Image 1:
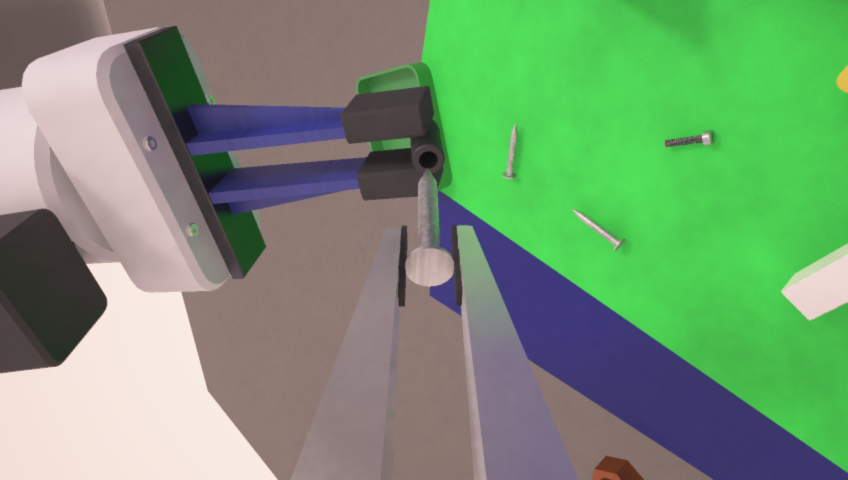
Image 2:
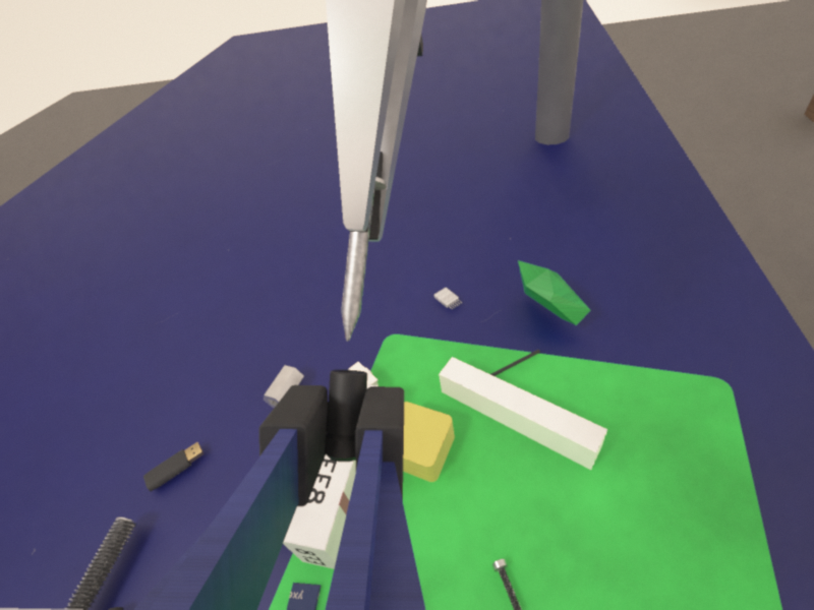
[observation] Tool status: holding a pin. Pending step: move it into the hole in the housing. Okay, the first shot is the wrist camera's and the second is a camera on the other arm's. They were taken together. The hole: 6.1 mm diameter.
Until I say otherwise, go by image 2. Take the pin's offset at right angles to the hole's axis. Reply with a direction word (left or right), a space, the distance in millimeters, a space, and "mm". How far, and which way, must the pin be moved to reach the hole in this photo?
right 1 mm

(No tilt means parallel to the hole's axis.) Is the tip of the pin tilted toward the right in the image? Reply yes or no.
no

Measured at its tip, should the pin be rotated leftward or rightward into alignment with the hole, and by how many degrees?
Rightward, 2.4°

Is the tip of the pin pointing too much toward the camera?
No
